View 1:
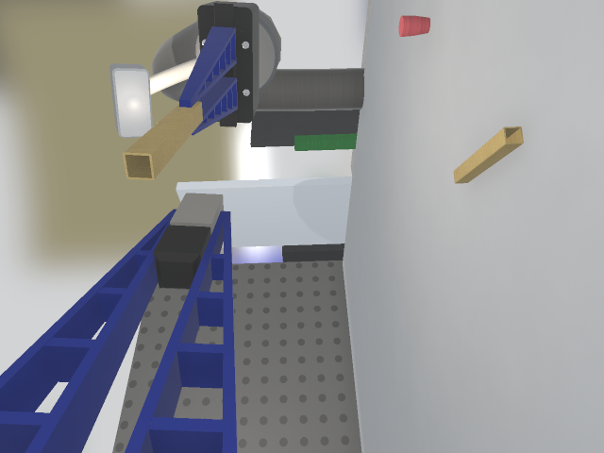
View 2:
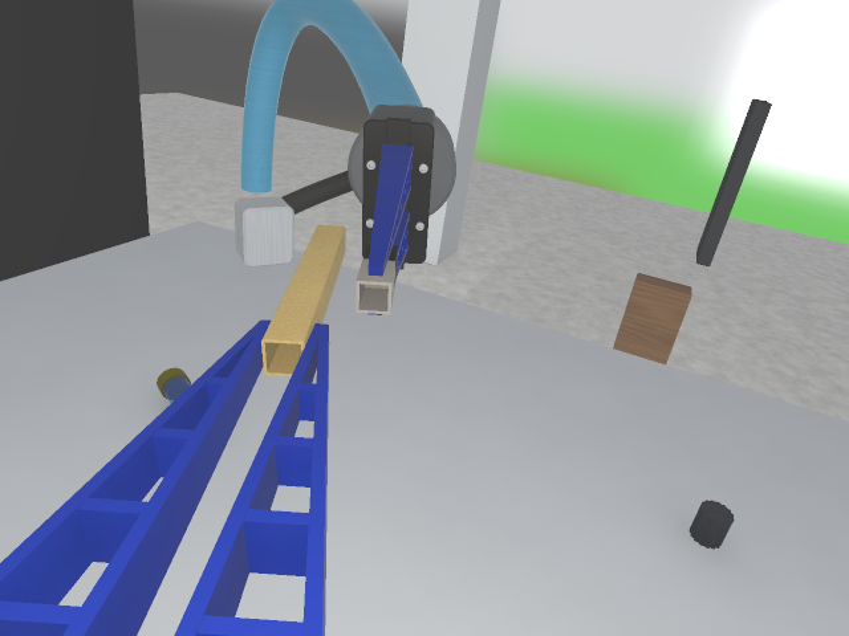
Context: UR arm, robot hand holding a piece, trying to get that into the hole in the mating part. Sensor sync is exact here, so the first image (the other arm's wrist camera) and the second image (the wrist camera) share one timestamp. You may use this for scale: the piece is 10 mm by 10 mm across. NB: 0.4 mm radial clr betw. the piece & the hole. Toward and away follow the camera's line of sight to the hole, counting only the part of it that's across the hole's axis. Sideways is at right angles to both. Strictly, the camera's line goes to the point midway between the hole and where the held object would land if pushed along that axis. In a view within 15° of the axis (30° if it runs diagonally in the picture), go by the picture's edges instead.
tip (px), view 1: (138, 166)
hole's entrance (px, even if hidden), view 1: (205, 209)
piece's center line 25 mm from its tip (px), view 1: (160, 143)
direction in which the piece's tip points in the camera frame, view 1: [-0.02, 0.49, -0.87]
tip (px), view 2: (331, 238)
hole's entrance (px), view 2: (373, 297)
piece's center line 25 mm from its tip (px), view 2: (320, 267)
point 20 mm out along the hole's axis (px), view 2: (367, 323)
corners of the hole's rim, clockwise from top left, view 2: (359, 283), (388, 285), (387, 311), (359, 309)
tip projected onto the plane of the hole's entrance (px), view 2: (332, 237)
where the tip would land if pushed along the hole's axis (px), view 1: (137, 168)

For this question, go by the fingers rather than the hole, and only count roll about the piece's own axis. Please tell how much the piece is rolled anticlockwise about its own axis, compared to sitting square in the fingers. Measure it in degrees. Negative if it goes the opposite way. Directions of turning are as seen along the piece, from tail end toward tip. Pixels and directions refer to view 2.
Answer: 0

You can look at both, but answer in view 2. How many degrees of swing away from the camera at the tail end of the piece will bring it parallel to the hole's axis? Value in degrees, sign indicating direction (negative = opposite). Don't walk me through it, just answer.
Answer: 0

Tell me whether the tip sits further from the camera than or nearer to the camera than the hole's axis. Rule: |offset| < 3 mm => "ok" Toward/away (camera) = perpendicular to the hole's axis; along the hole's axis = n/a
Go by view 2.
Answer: nearer

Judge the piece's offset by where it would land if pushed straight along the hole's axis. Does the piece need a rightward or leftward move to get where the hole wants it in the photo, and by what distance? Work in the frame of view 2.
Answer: Rightward, 21 mm

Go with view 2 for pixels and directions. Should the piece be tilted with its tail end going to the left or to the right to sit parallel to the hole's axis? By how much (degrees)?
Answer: left, 1°
